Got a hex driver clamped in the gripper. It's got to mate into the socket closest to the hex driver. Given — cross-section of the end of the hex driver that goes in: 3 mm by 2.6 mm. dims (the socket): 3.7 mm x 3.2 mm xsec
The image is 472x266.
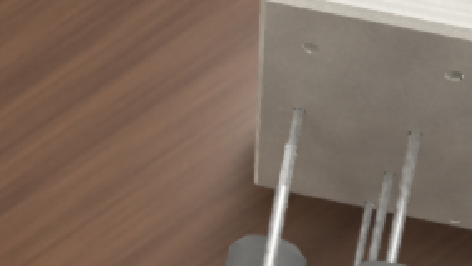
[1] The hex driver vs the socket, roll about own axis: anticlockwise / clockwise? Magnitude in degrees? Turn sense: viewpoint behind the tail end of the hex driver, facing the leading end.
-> Can't tell exactly from this view: somewhere between 33 degrees clockwise and 20 degrees anticlockwise. A closer look or another angle would help.
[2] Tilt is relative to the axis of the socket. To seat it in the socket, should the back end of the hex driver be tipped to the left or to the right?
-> left
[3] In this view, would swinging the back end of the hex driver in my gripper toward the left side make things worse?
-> No
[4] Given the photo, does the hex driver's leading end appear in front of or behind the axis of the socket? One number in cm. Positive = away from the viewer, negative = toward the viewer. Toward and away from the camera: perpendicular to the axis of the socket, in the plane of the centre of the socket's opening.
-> 0.44
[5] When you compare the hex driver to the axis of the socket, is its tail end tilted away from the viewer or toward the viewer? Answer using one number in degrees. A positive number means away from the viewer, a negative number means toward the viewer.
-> -4
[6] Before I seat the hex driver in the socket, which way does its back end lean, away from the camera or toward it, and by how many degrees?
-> Toward the camera, by 4 degrees.
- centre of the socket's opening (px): (311, 48)
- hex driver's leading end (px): (290, 146)
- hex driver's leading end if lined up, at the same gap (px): (291, 138)
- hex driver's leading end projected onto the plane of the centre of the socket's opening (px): (309, 58)
